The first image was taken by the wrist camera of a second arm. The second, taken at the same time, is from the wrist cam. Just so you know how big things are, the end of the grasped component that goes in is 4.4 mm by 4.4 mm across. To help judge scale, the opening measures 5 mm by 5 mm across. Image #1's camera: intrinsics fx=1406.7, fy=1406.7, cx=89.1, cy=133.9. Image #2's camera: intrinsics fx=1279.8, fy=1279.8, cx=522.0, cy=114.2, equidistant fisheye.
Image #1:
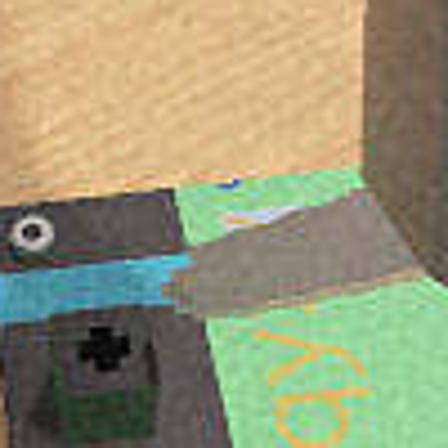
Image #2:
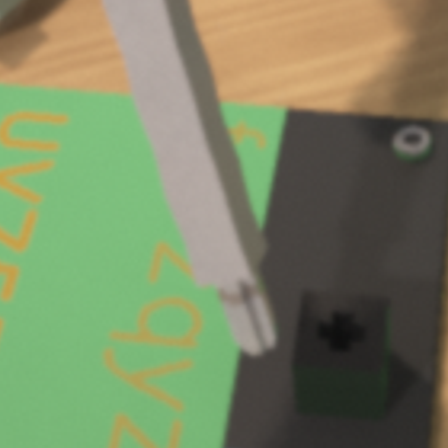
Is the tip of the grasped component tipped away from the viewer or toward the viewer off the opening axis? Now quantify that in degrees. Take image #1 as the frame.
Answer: away, 23°
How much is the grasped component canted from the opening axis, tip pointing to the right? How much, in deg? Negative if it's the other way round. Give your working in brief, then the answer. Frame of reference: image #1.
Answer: Tip at (176, 293)
30 mm back along its center line: (332, 251)
If it were straight, that would be at (196, 103)
The difference has a component of 142.5 px to the right
At about 12.03 px/mm, that's 142.5 / 12.03 = 11.8 mm
Its top leans asin(11.8 / 30) = 23° that way, so its tip points to the left
Final answer: -23
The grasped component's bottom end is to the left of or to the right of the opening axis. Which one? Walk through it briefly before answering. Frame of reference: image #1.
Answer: Tip at (176, 293), opening at (104, 348)
Gap along the axis ≈ 2.0 mm
Pushed straight in, it lands at (175, 303)
Its miss has a component of 68.1 px to the right
Scale that way ≈ 9.88 px/mm
Offset = 68.1 / 9.88 = 6.9 mm
Final answer: right
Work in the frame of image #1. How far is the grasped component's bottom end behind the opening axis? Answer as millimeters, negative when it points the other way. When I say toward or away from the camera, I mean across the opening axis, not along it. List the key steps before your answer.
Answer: Image #1: tip at (176, 293), opening at (104, 348)
Image #2: tip at (260, 346), opening at (341, 330)
Let g be the gap along the axis, d the offset away from image #1's camera, and s the offset to the right in image #1
s ≈ 6.9 mm
In image #1 it looks 5.8 mm out along the axis: 0.5 g + 0.86 d - 0.04 s = 5.8
In image #2 it looks -1.4 mm out along the axis: 0.54 g - 0.78 d + 0.31 s = -1.4
Solving: g = 2.0 mm, d = 5.9 mm
Final answer: 5.9
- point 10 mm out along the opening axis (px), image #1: (106, 295)
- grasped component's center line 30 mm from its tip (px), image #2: (172, 79)
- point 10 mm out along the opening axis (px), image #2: (339, 277)
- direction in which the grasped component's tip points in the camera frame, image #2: [0.21, 0.92, 0.34]
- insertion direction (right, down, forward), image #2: [-0.09, 0.67, 0.74]
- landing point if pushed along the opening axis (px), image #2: (262, 356)
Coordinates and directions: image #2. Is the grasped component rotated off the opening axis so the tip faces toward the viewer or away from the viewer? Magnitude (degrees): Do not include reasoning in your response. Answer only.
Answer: toward, 31°
